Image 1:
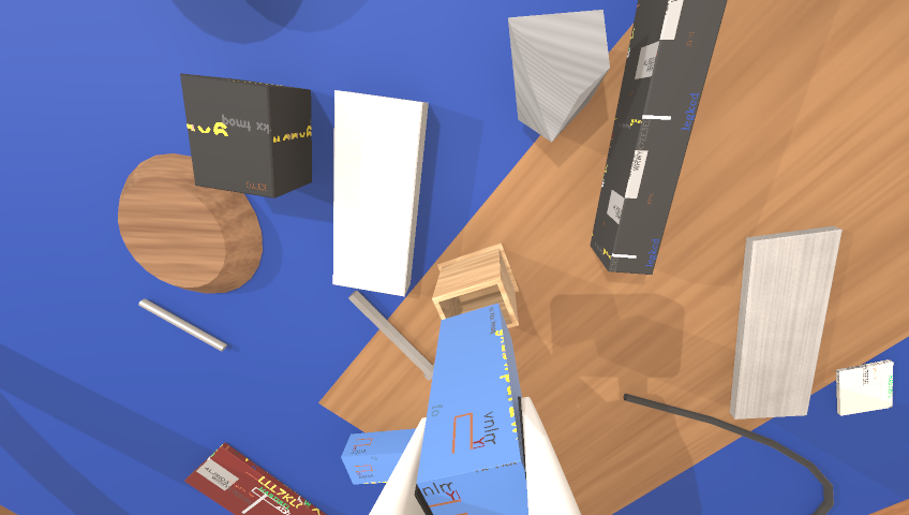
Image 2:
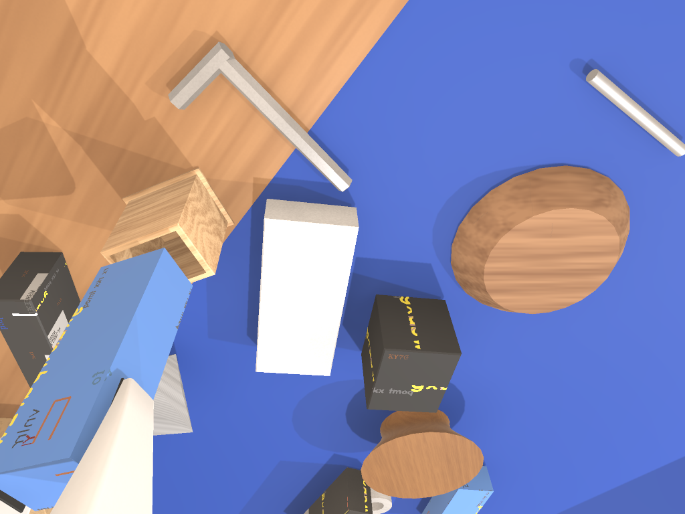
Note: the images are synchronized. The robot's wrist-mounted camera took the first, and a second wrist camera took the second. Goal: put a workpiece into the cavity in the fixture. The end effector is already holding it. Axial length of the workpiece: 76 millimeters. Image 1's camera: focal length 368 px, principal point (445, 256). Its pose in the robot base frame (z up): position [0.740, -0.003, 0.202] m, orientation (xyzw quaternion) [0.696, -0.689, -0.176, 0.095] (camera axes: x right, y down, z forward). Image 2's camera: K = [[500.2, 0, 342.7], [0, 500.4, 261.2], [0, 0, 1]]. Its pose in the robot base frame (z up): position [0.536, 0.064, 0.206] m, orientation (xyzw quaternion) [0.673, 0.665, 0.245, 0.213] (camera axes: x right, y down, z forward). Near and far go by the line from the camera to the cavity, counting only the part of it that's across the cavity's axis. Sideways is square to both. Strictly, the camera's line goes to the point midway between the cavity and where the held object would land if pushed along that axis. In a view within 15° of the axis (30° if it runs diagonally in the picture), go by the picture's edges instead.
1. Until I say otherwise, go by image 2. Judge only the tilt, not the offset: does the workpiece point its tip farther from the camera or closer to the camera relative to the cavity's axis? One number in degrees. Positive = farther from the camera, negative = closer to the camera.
-3
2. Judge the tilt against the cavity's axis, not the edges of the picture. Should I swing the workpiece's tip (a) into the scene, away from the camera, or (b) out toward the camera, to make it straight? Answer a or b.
a
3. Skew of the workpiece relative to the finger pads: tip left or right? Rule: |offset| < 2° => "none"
right
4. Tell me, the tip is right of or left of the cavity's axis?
left
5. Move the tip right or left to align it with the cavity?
right
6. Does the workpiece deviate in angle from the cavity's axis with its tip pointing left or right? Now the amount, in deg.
2° right
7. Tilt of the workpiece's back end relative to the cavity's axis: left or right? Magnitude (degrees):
2° left
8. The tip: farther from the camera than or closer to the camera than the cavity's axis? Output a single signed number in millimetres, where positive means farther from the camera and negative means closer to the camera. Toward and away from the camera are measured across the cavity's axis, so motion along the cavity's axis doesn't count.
-1.7
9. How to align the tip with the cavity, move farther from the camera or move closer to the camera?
farther
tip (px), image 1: (476, 329)
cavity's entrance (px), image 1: (475, 312)
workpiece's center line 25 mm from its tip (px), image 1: (477, 365)
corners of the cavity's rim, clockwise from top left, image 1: (438, 302), (497, 284), (512, 323), (455, 339)
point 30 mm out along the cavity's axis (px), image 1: (472, 353)
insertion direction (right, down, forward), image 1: [0.11, -0.38, 0.92]
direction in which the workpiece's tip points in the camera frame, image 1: [0.07, -0.35, 0.93]
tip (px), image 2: (147, 276)
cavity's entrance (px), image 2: (158, 264)
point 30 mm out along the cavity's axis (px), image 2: (136, 320)
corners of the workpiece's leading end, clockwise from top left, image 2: (101, 267), (164, 247), (192, 285), (132, 303)
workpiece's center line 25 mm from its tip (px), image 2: (123, 328)
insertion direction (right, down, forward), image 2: [-0.05, -0.61, 0.79]
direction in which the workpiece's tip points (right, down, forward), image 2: [0.00, -0.63, 0.77]
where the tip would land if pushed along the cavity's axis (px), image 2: (154, 259)
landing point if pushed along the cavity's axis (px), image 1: (477, 317)
